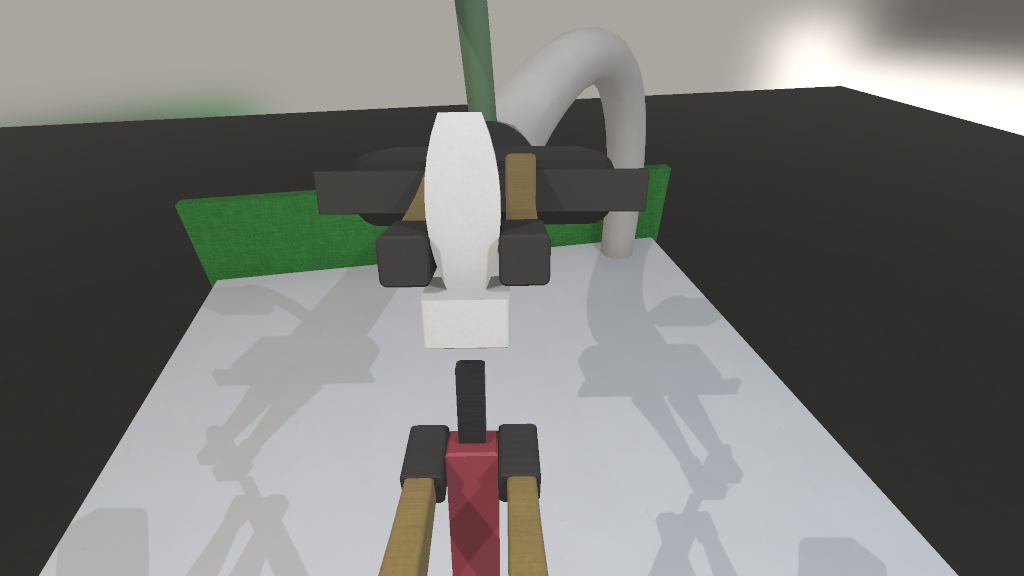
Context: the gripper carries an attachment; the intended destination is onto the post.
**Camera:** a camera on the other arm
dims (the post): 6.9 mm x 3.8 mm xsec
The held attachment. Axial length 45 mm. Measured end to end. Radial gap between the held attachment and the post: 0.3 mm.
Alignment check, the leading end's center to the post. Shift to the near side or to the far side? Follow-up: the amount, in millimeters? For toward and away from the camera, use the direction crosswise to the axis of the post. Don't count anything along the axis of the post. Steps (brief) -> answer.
Leading end at (469, 333), post at (470, 361)
Gap along the axis ≈ 10.2 mm
Pushed straight on, it lands at (470, 374)
Its miss has a component of 12.8 px to the near side
Scale that way ≈ 2.15 px/mm
Offset = 12.8 / 2.15 = 6.0 mm
Answer: Far side, 6.0 mm
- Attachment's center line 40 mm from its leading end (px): (461, 141)
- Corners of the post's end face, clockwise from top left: (459, 360), (480, 359), (480, 363), (459, 363)
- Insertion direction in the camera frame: [0.00, 0.94, 0.34]
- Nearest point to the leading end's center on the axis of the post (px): (468, 322)
